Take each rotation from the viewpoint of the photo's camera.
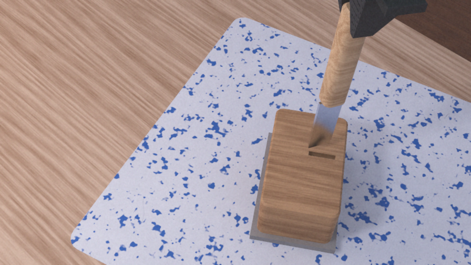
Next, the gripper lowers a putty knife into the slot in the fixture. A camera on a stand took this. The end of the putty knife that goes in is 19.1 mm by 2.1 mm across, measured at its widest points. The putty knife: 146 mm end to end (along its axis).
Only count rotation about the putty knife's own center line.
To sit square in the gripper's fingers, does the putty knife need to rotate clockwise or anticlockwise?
clockwise
